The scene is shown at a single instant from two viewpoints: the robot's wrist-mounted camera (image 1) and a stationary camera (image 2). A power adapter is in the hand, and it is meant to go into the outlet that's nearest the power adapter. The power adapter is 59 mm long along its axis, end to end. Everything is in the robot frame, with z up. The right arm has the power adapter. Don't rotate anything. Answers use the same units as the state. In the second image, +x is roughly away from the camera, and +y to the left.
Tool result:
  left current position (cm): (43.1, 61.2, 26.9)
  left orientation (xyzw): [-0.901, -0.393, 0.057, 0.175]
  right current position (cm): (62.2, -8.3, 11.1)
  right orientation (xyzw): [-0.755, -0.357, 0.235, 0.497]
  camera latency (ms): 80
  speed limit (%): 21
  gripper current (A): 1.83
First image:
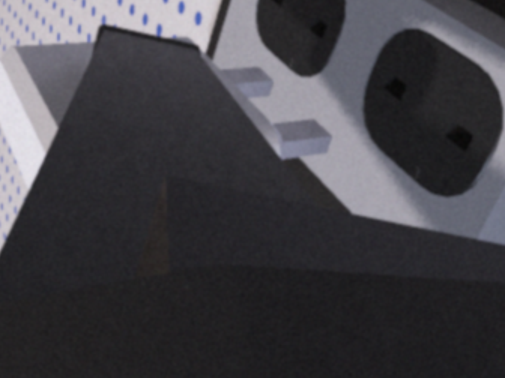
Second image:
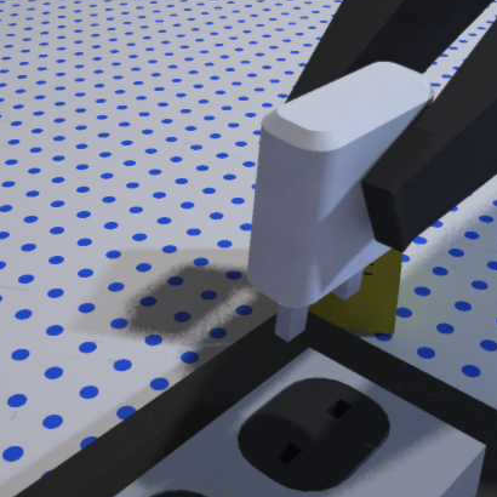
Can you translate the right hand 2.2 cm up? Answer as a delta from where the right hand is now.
(0.0, 0.0, 2.2)
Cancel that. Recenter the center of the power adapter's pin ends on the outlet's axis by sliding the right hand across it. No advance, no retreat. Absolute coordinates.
(62.1, -8.4, 11.1)
